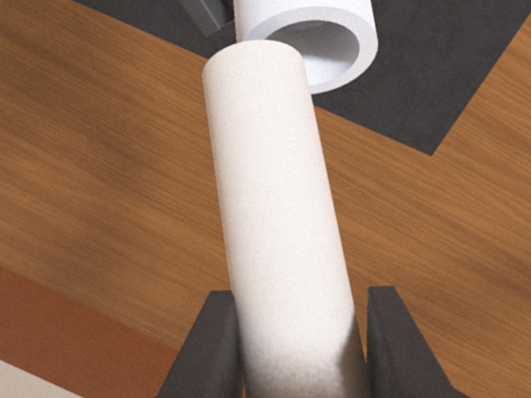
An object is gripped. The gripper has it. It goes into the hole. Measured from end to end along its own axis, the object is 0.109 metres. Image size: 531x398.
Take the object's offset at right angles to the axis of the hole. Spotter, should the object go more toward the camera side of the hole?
No
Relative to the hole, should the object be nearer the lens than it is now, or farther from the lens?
Farther
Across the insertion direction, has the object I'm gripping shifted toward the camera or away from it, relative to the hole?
It has shifted toward the camera.
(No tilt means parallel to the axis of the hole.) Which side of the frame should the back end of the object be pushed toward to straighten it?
Left
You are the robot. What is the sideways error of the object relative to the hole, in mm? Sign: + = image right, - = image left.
-10.3 mm
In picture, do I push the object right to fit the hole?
Yes
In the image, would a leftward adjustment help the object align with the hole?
No
